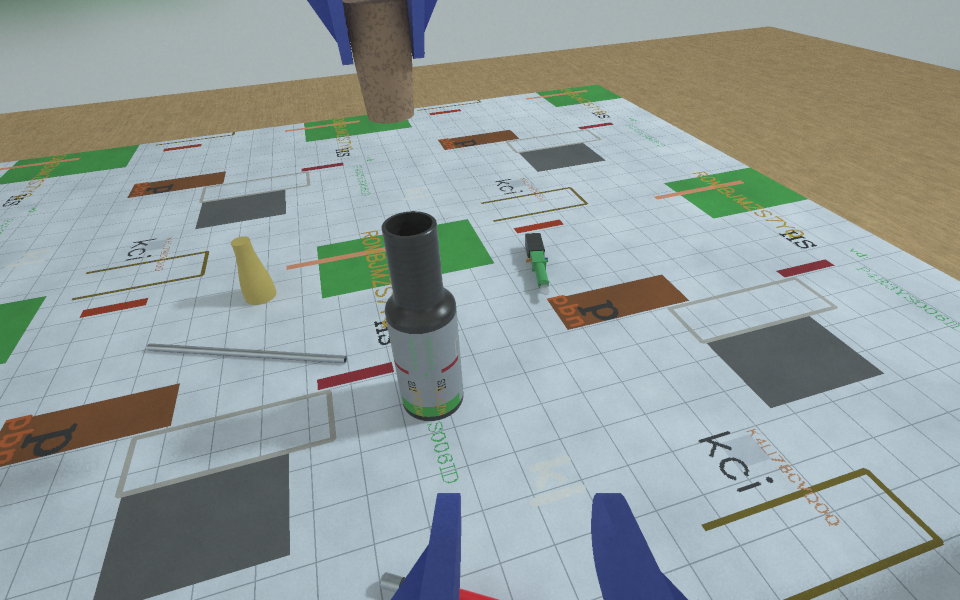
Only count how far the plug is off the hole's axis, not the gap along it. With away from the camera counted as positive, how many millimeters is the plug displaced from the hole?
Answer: -3.2 mm
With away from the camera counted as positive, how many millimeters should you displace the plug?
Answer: 3.2 mm
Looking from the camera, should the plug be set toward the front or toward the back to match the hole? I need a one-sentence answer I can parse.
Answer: It should be set toward the back.
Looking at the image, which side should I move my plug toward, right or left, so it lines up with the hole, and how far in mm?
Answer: Right, 1.1 mm
